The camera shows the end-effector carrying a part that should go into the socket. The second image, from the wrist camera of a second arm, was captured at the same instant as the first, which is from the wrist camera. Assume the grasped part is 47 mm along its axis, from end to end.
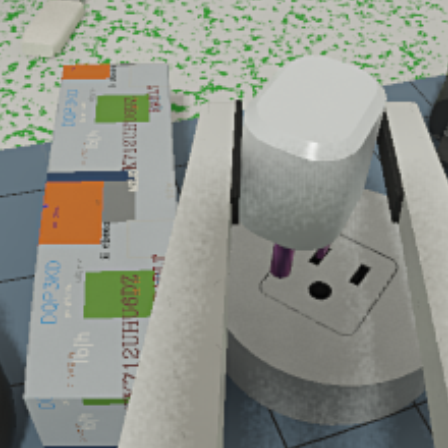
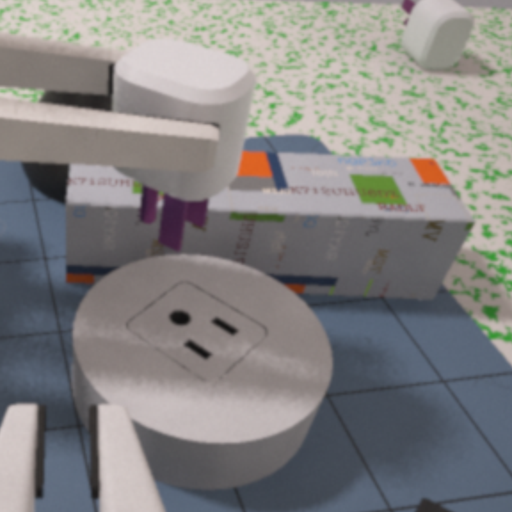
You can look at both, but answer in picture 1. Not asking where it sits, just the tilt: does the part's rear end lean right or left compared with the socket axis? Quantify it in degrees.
Right, 2°

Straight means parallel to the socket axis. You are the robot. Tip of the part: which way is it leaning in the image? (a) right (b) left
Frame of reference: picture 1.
b

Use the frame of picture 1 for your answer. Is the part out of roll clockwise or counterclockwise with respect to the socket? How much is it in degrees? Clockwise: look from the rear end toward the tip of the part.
Counterclockwise, 7°

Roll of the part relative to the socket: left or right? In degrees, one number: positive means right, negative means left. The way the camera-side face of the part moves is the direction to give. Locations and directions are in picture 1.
+7

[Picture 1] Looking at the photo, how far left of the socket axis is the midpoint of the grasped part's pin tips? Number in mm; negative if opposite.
+10.8

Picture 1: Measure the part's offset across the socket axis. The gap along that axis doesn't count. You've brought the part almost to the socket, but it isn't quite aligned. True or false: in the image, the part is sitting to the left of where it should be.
True

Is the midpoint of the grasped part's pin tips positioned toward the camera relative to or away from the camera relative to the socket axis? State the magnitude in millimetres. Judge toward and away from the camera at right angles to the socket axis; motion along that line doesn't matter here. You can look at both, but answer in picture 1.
Toward, 15.0 mm

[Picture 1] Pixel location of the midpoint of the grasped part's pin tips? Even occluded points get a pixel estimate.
(290, 254)

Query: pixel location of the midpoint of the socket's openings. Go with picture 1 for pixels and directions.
(330, 276)

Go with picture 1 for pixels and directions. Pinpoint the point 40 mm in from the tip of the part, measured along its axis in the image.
(314, 123)

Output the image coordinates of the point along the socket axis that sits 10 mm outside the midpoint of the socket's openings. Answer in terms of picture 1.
(335, 252)

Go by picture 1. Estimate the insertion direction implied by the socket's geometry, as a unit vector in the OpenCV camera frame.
[-0.07, 0.83, 0.55]

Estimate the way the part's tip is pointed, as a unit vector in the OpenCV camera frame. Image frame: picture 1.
[-0.09, 0.82, 0.56]

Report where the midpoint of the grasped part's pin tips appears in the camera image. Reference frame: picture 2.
(165, 227)

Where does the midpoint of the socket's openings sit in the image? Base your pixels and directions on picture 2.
(196, 328)

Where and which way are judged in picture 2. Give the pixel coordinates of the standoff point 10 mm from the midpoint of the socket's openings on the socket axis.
(202, 302)

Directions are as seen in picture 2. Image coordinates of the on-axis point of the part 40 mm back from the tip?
(182, 91)

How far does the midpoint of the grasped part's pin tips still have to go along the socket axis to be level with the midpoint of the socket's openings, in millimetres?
23.5 mm

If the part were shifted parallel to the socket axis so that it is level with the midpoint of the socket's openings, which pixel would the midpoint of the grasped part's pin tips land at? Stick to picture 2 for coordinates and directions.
(156, 290)

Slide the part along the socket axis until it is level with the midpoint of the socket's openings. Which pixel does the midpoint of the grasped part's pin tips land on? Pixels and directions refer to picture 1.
(282, 313)
